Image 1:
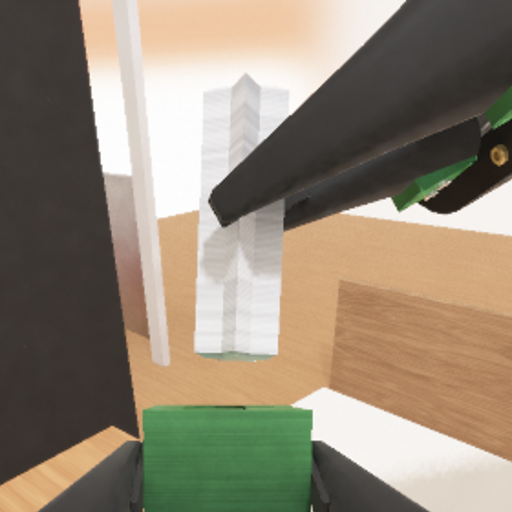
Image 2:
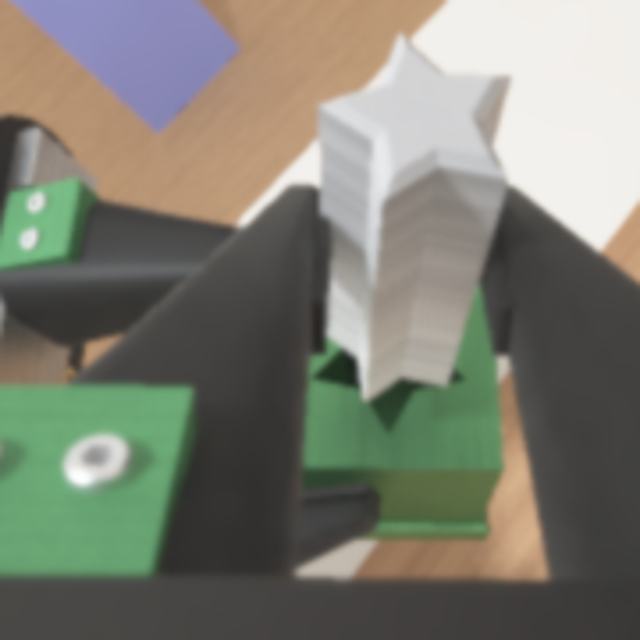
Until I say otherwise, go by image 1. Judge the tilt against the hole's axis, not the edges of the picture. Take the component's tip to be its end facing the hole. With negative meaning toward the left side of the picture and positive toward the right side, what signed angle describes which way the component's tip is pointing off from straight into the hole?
-2°

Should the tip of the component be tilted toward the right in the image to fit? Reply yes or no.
yes

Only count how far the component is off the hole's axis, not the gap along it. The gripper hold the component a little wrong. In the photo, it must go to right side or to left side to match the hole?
Left side
